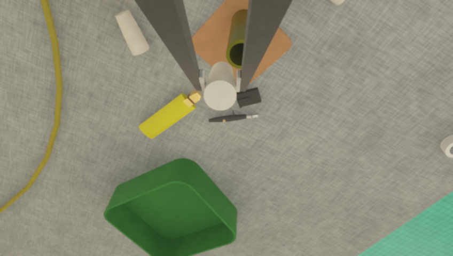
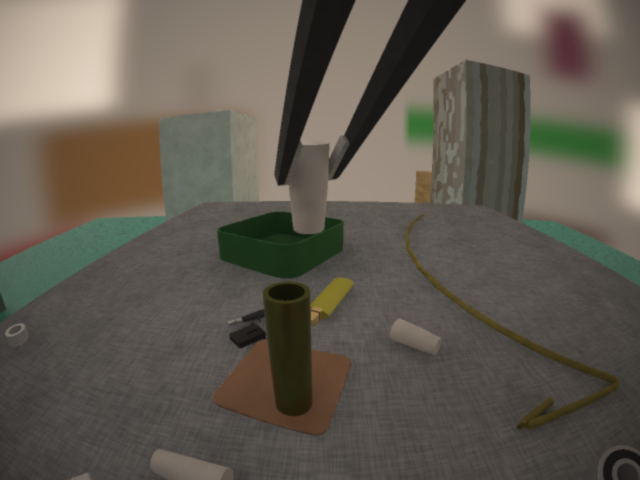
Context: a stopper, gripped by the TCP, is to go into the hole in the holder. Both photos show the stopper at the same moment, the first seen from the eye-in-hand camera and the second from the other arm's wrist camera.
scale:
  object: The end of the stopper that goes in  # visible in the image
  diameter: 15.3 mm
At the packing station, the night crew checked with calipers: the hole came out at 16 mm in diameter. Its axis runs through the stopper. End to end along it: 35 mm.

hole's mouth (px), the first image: (241, 54)
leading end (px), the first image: (222, 71)
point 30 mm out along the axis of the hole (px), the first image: (240, 75)
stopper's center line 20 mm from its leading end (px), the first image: (221, 84)
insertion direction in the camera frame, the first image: [0.07, -0.59, 0.81]
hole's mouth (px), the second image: (286, 291)
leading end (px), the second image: (308, 228)
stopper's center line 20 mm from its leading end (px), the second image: (308, 180)
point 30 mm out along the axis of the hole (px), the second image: (283, 223)
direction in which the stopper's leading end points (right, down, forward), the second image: [0.00, 0.91, 0.41]
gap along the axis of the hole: 26.9 mm
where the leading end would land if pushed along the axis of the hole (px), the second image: (309, 287)
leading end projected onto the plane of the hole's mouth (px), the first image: (225, 53)

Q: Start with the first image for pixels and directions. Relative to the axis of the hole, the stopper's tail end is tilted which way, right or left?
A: right

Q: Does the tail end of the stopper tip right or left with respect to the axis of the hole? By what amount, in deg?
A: right, 2 degrees

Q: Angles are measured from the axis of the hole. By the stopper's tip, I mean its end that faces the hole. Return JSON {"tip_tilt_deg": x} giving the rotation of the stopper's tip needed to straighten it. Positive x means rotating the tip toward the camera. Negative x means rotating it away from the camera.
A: {"tip_tilt_deg": 6}

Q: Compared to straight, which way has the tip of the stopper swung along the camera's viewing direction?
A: Away from the camera
